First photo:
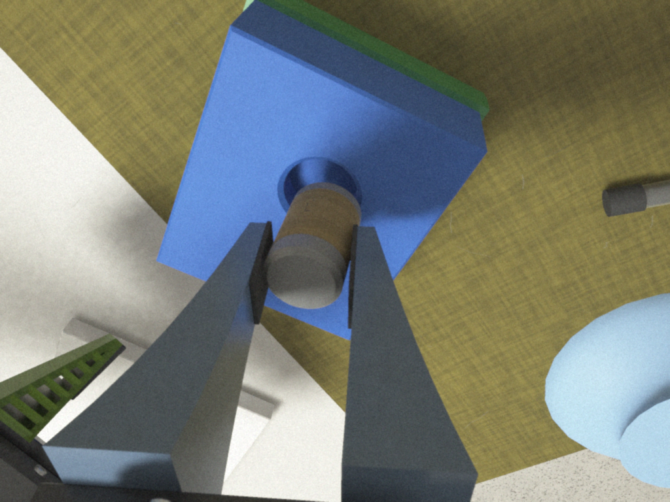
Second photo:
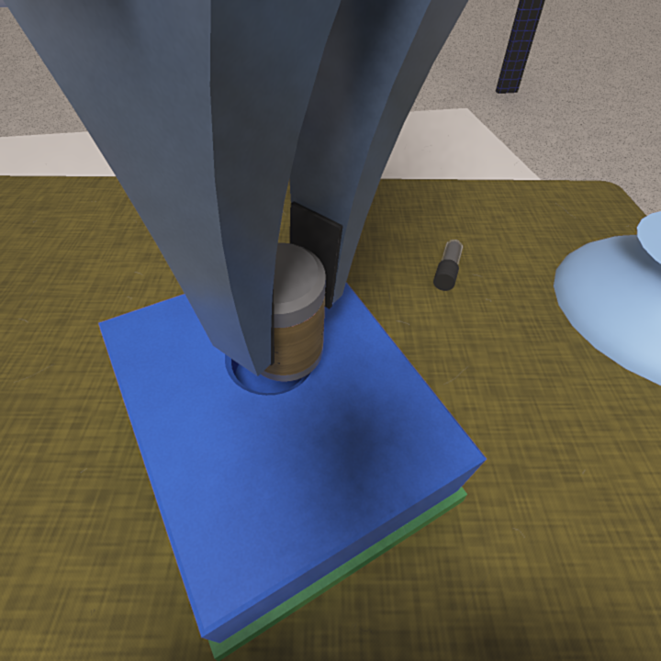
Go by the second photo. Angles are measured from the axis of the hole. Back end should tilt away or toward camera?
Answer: away
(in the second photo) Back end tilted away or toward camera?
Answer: toward
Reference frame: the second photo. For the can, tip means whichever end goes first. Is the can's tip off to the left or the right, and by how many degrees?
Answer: The right, 2°
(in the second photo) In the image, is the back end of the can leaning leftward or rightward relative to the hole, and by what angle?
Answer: Leftward, 2°
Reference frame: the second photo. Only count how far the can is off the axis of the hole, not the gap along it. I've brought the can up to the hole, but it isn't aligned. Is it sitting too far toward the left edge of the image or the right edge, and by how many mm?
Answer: The right edge, 5.5 mm
